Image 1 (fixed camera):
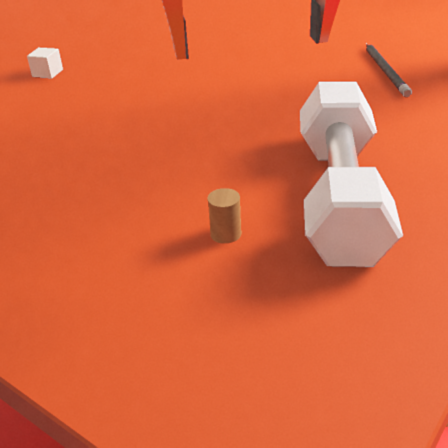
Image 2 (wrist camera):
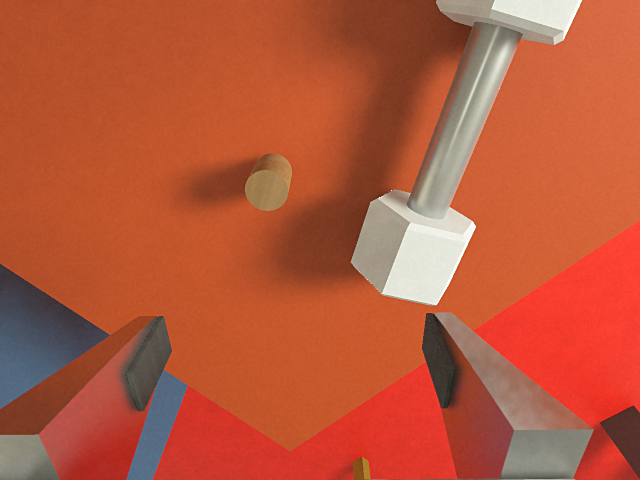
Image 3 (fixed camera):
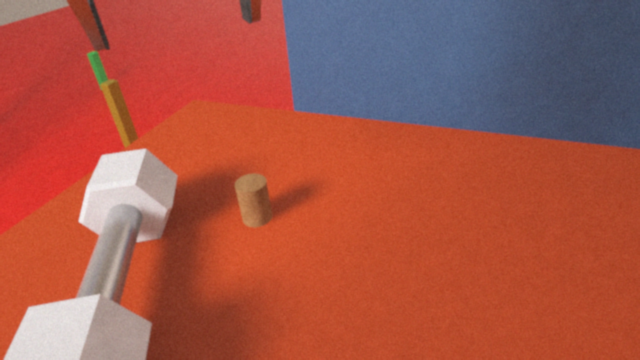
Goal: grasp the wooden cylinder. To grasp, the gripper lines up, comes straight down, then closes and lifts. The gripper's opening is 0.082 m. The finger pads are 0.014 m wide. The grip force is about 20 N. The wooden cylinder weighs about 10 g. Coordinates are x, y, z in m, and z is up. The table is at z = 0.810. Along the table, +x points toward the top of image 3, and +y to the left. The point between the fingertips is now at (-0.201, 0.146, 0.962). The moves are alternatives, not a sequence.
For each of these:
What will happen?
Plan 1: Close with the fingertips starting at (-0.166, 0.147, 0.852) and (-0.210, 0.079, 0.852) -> The fingers miss it, and close on air.
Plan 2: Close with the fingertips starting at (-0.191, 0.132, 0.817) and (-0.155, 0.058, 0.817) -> A finger hits the wooden cylinder on the way in.
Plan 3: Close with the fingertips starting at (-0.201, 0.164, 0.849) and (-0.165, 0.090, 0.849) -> The fingers miss it, and close on air.
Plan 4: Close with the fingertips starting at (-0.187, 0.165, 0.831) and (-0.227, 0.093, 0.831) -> It's held firmly, and lifts cleanly.
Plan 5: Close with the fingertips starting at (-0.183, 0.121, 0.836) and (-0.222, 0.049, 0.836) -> A finger hits the wooden cylinder on the way in.
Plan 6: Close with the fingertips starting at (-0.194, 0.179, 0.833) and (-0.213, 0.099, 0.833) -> A finger hits the dumbbell on the way in.
